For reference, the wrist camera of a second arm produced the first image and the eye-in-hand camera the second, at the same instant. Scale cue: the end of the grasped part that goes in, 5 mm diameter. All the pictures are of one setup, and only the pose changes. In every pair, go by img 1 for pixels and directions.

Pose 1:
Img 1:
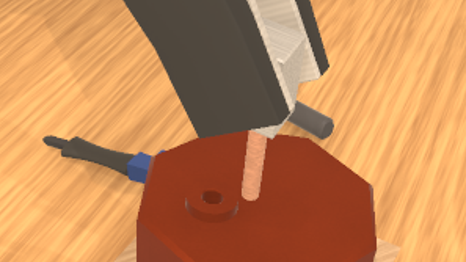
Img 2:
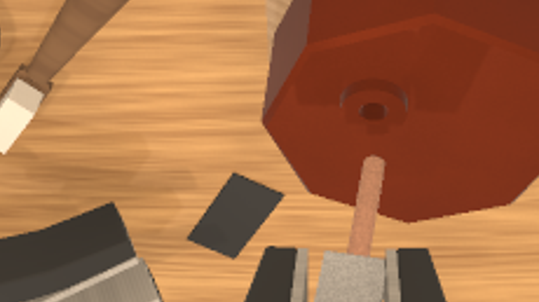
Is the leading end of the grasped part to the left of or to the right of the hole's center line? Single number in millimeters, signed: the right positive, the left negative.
10.6
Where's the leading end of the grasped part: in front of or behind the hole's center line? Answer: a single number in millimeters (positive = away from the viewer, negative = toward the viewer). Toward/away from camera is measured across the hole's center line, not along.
-3.3

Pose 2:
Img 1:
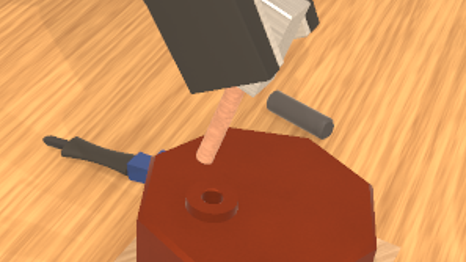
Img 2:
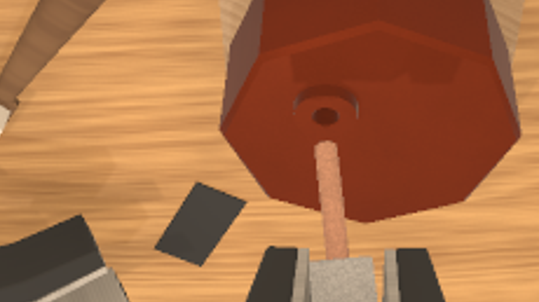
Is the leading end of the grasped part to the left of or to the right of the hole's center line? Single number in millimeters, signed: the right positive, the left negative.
-3.4
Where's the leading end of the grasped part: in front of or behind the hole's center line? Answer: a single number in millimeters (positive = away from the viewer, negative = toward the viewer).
1.8

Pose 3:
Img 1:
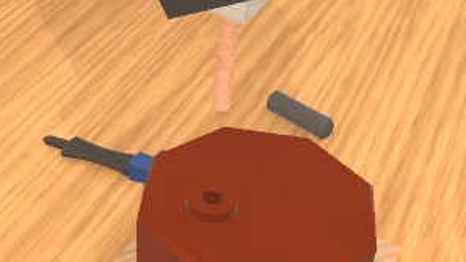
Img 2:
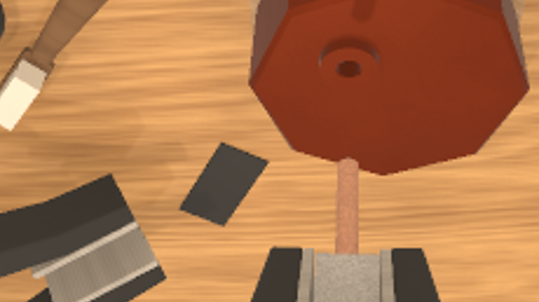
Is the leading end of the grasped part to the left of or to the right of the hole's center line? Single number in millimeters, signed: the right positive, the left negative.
0.0
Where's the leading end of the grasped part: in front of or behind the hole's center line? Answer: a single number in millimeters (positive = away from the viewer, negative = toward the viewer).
0.0

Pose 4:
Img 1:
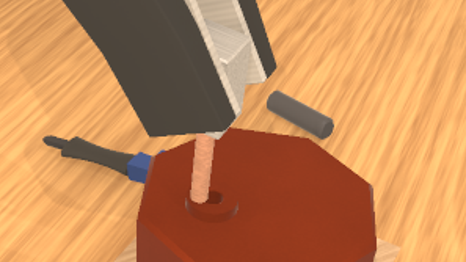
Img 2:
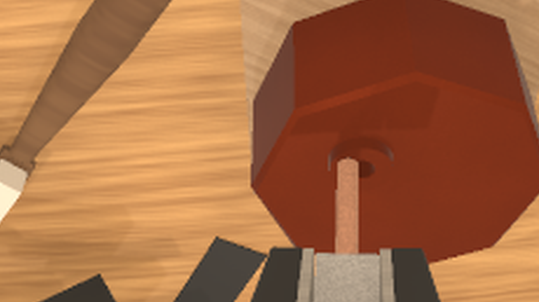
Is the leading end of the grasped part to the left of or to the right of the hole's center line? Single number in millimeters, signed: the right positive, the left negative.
-3.8
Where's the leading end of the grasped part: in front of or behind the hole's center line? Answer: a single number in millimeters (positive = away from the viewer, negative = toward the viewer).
-1.7
